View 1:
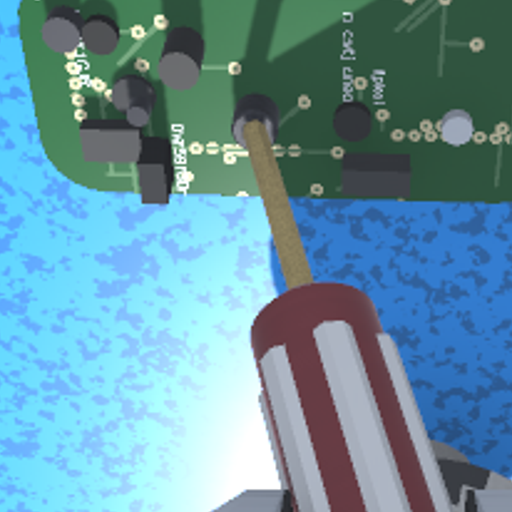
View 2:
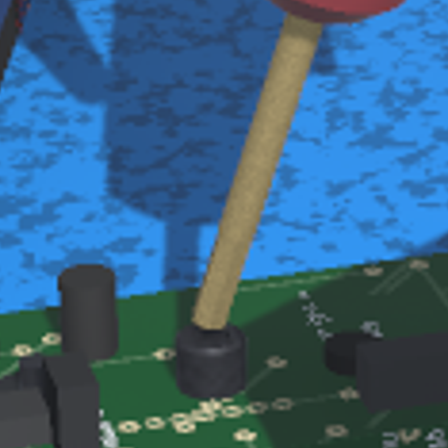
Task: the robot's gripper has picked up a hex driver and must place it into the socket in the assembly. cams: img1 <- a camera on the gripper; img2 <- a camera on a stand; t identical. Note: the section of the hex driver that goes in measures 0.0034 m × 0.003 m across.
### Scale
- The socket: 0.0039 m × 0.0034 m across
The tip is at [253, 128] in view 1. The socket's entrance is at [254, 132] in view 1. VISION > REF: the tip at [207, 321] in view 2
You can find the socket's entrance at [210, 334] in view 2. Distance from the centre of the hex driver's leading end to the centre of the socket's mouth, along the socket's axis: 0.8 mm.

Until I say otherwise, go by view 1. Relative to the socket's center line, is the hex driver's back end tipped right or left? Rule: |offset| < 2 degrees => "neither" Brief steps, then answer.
Tip at [253, 128]
50 mm back along its center line: [335, 401]
If it were straight, that would be at [219, 357]
The difference has a component of 124.1 px right
At about 8.8 px/mm, that's 124.1 / 8.8 = 14.1 mm
Its back end leans asin(14.1 / 50) = 16° that way, so its tip points left
Answer: Right
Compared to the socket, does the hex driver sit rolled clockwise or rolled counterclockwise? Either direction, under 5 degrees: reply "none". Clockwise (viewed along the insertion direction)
Clockwise
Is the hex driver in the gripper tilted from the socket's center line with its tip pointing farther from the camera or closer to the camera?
Closer
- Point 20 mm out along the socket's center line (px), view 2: [204, 137]
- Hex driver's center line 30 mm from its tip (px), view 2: [295, 47]
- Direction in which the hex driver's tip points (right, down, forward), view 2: [-0.26, 0.85, 0.46]
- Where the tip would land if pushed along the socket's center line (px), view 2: [207, 329]
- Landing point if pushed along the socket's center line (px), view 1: [254, 125]
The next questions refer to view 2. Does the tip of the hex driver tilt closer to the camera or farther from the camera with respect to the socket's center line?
Farther
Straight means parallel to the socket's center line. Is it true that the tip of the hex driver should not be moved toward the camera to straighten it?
No
